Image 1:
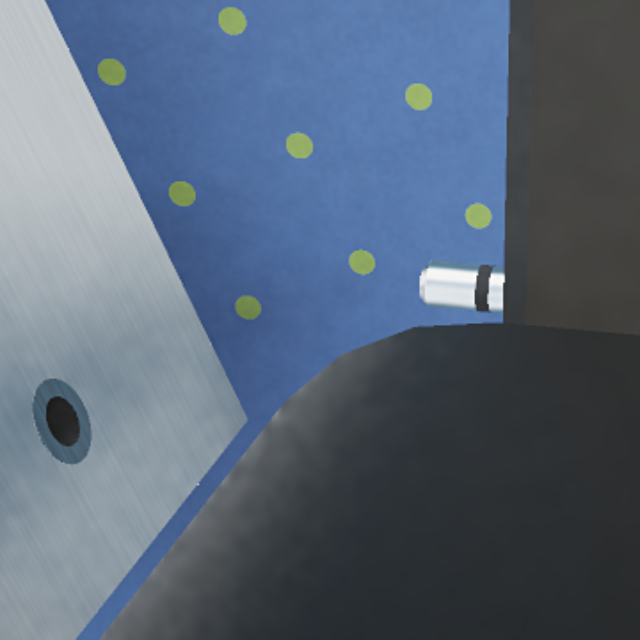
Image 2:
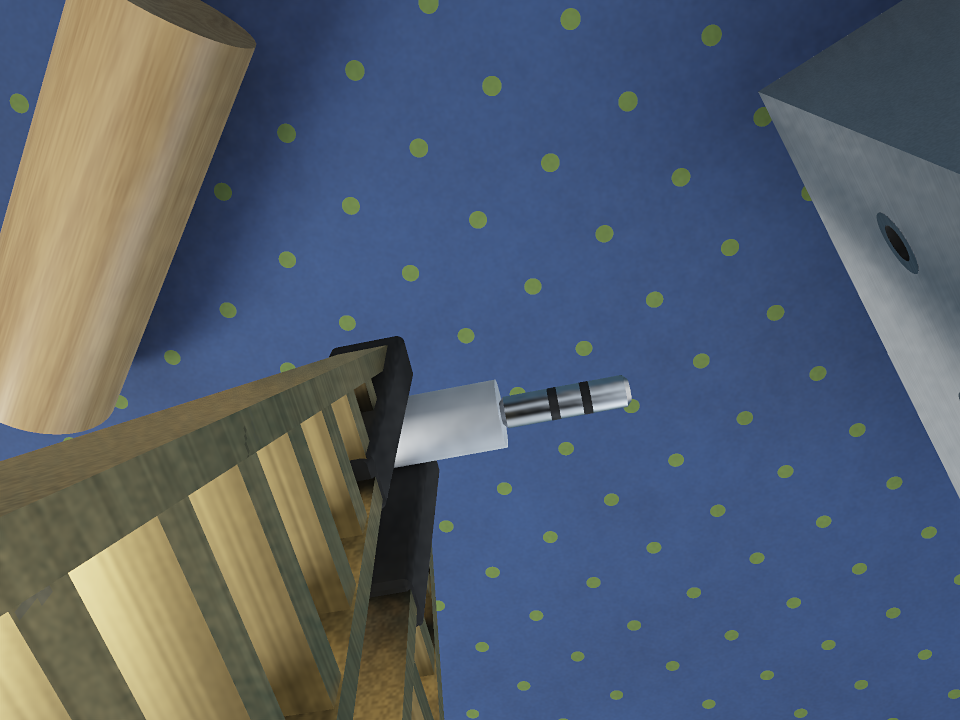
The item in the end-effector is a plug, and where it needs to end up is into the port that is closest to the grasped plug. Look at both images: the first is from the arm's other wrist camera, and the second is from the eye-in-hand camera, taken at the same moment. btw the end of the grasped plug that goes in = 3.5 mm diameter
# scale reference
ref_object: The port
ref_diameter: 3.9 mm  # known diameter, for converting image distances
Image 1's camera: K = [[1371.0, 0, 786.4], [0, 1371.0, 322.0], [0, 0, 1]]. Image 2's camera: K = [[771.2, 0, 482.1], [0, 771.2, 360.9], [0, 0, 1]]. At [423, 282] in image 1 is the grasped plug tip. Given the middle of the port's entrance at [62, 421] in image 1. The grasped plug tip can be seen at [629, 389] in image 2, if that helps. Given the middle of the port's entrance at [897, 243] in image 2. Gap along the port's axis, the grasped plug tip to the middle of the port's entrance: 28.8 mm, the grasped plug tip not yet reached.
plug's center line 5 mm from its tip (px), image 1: [490, 289]
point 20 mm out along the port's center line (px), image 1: [310, 349]
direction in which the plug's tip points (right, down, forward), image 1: [-1.00, -0.09, -0.04]
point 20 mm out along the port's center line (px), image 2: [703, 349]
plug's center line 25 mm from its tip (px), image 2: [403, 431]
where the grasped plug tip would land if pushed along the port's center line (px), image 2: [889, 247]
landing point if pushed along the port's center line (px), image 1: [70, 386]

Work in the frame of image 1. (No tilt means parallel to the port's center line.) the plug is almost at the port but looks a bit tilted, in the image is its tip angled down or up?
its tip is angled up.

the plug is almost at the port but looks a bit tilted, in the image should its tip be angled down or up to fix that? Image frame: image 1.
its tip should be angled down.

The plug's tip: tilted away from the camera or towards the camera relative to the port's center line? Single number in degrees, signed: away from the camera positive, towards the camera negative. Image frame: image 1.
-5

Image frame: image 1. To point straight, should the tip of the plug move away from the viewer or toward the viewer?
away

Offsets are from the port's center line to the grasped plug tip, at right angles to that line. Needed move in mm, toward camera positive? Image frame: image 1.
2.5 mm

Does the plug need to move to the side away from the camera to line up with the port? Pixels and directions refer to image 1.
No
